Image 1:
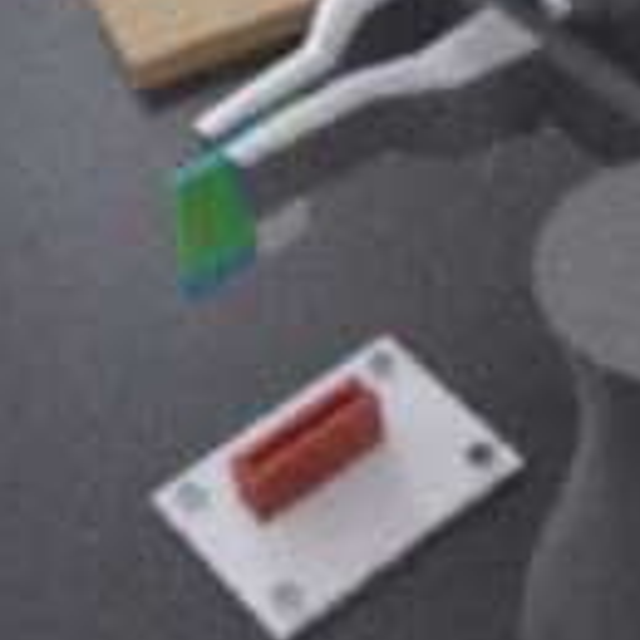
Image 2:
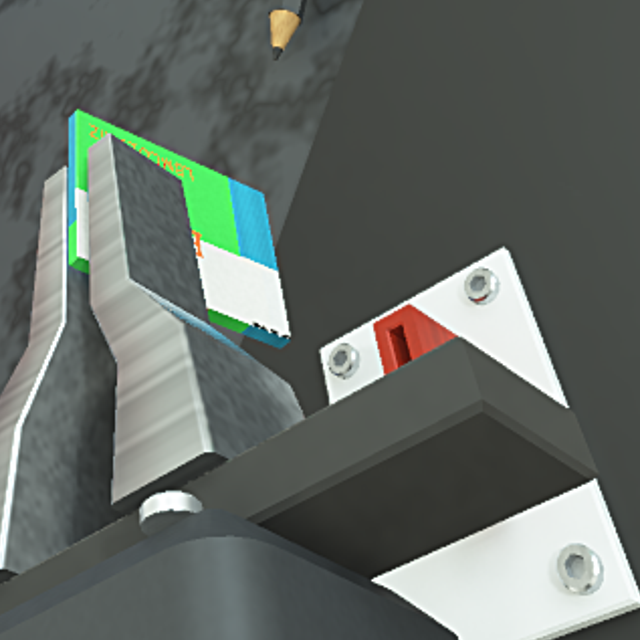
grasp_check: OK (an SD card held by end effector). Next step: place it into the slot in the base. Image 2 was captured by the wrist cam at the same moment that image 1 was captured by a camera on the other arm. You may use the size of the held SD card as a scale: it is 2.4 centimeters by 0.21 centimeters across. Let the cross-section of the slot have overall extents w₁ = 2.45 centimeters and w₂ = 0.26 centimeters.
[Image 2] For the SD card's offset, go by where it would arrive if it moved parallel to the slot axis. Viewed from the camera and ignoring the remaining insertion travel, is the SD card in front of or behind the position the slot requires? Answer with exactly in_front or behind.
in_front

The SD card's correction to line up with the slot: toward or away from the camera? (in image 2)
Away

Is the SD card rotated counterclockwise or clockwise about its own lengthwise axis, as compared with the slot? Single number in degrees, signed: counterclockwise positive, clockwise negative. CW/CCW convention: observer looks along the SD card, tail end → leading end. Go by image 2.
1

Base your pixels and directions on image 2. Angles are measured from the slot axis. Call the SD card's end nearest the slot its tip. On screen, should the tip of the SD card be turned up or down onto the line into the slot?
down

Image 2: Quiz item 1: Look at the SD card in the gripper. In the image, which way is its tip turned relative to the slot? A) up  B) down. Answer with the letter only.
A

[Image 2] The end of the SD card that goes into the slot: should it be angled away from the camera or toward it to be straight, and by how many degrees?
Away from the camera, 6°
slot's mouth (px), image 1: (303, 426)
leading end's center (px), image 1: (248, 261)
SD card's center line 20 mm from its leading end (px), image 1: (242, 188)
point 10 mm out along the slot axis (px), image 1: (295, 392)
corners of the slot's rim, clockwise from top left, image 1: (245, 460), (352, 386), (361, 394), (253, 469)
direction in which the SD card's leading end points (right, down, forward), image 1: [-0.14, 0.47, 0.87]
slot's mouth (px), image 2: (412, 396)
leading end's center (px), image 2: (272, 266)
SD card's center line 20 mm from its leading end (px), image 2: (151, 215)
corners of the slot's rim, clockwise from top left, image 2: (387, 330), (400, 323), (440, 472), (425, 479)
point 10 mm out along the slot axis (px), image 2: (371, 371)
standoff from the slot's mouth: 39.7 mm
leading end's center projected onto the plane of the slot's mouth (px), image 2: (445, 378)
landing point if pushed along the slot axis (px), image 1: (282, 407)

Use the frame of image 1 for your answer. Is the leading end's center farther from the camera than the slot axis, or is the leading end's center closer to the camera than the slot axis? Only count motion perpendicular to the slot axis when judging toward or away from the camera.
farther

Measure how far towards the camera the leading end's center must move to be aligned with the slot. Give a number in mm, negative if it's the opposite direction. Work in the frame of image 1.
5.6

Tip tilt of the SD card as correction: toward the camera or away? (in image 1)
As correction, the tip should be tilted 9° toward the camera.

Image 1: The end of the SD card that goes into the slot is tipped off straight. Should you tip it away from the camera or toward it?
toward

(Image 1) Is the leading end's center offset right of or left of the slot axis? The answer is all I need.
left

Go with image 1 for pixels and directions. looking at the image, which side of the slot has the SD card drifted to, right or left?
left
